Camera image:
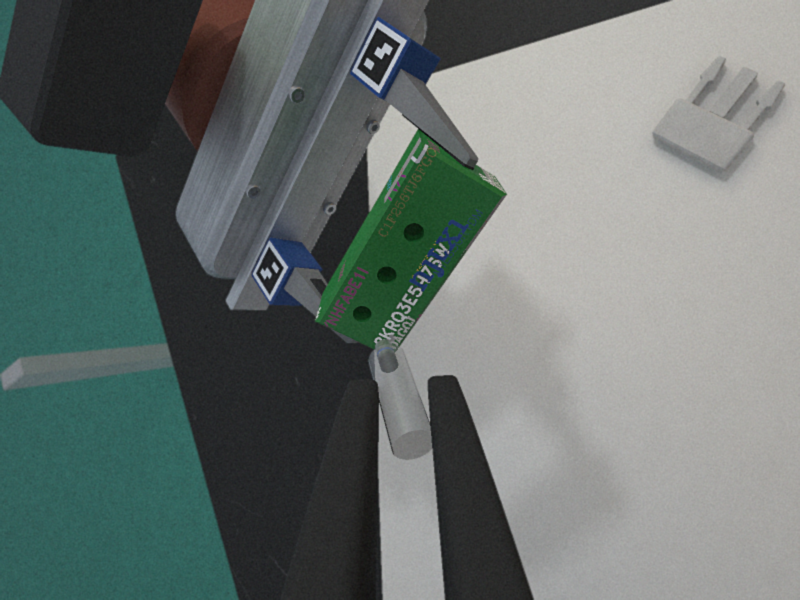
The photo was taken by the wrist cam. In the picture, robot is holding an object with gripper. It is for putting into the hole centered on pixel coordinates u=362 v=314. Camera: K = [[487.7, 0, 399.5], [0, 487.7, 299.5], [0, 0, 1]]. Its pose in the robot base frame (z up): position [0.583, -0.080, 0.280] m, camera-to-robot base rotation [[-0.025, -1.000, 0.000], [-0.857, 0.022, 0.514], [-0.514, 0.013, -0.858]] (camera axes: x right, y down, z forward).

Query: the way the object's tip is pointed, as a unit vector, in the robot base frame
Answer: [0.58, 0.59, -0.57]
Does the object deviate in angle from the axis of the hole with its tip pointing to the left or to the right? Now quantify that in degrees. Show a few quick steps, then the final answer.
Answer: Tip at (383, 345)
30 mm back along its center line: (410, 433)
If it were straight, that would be at (380, 425)
The difference has a component of 31.1 px to the right
At about 4.57 px/mm, that's 31.1 / 4.57 = 6.8 mm
Its back end leans asin(6.8 / 30) = 13° that way, so its tip points to the left
Answer: left, 13°
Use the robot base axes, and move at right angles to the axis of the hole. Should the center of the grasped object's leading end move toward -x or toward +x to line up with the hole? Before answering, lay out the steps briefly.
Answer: Move to the right ≈ -6.4 mm, along [-0.10, -0.83, -0.56]
Move away from the viewer ≈ -2.8 mm, along [-0.87, 0.34, -0.36]
x: -6.4 × -0.1 + -2.8 × -0.87 = 3.1 mm
Answer: +x
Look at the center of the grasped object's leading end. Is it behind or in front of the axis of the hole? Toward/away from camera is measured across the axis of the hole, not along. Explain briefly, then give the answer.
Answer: Tip at (383, 345), hole at (362, 314)
Gap along the axis ≈ 11.1 mm
Pushed straight in, it lands at (383, 323)
Its miss has a component of 8.4 px away from the viewer
Scale that way ≈ 2.97 px/mm
Offset = 8.4 / 2.97 = 2.8 mm
Answer: behind
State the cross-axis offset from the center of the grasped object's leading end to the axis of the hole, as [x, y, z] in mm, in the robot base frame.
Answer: [3.1, 4.4, 4.6]
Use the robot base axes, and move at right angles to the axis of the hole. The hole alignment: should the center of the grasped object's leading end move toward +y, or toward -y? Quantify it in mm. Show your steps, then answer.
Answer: Move to the right ≈ -6.4 mm, along [-0.10, -0.83, -0.56]
Move away from the viewer ≈ -2.8 mm, along [-0.87, 0.34, -0.36]
y: -6.4 × -0.83 + -2.8 × 0.34 = 4.4 mm
Answer: +y, 4.4 mm
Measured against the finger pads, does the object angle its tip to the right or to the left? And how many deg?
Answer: left, 12°
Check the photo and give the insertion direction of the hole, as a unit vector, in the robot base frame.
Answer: [0.49, 0.45, -0.75]
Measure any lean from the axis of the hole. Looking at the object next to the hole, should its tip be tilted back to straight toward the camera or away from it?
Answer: Its tip should be tilted back away from the camera.
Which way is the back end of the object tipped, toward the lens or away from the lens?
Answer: Away from the lens
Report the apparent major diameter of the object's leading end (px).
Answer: 17 px
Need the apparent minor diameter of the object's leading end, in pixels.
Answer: 13 px
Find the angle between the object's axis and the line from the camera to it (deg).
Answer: 43°
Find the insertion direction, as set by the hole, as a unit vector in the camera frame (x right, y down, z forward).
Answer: [-0.01, -0.49, 0.87]
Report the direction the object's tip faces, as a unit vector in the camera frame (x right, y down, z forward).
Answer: [-0.23, -0.57, 0.79]
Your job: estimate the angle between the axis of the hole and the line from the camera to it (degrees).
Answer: 31°
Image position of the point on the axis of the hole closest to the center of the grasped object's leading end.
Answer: (359, 335)
